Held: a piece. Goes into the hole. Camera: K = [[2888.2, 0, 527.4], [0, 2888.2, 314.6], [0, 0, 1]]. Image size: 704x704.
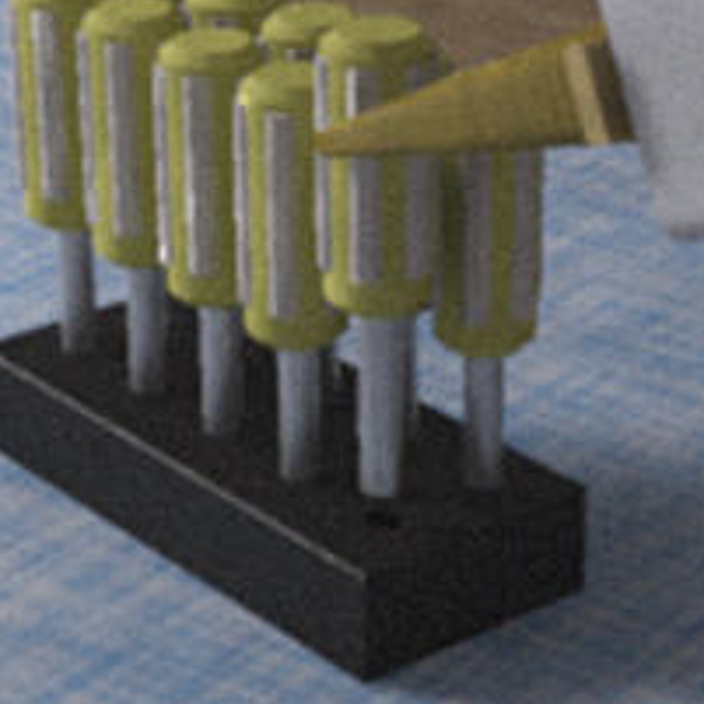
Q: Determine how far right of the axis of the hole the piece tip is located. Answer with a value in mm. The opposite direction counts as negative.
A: -0.7
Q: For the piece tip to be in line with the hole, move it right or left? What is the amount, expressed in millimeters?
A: 0.7 mm right
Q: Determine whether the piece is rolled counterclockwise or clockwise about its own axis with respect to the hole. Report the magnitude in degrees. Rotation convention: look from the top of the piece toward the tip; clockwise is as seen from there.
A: Unclear from this view: probably between 29° clockwise and 12° counterclockwise. A closer look or another angle would help.
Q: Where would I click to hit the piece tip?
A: [380, 489]
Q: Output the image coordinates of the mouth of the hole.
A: [384, 519]
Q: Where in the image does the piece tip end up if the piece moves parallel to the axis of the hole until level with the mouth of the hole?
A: [381, 519]
